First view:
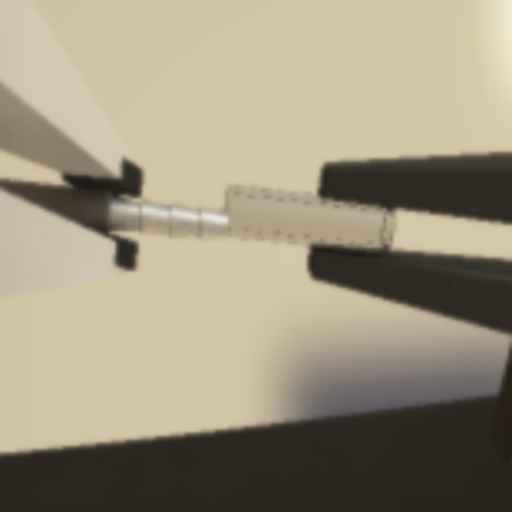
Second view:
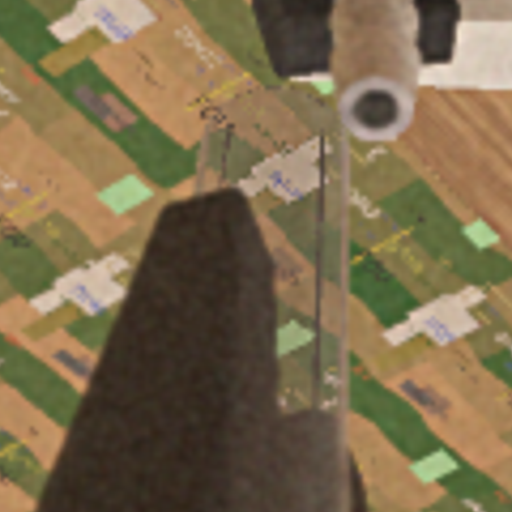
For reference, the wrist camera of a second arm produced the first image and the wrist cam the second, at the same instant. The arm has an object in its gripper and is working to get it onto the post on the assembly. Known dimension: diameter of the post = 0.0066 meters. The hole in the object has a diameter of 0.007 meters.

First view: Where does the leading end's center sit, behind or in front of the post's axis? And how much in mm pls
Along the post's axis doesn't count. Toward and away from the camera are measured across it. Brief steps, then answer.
The first view: leading end at [225, 210], post at [226, 225]
The second view: leading end at [274, 147], post at [376, 109]
Let g be the gap along the axis, d the offset away from the first view's camera, and s the offset downward in the first view
s ≈ -2.9 mm
In the first view it looks -0.4 mm out along the axis: 1.0 g - 0.08 d = -0.4
In the second view it looks -7.1 mm across the axis (right is positive): -1.0 d + 0.02 s = -7.1
Solving: g = 0.2 mm, d = 7.0 mm
Answer: 7.0 mm behind
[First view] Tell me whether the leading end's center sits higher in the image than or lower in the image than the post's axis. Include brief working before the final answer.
Leading end at [225, 210], post at [226, 225]
Gap along the axis ≈ 0.1 mm
Pushed straight on, it lands at [224, 210]
Its miss has a component of 15.2 px toward the top of the picture
Scale that way ≈ 5.27 px/mm
Offset = 15.2 / 5.27 = 2.9 mm
Answer: Higher
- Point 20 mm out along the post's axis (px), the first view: [330, 237]
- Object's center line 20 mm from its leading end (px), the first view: [326, 221]
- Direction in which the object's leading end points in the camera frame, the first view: [-0.96, -0.07, -0.28]
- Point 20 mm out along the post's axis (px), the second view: [381, 337]
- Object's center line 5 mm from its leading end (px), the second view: [271, 197]
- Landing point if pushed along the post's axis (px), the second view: [274, 145]
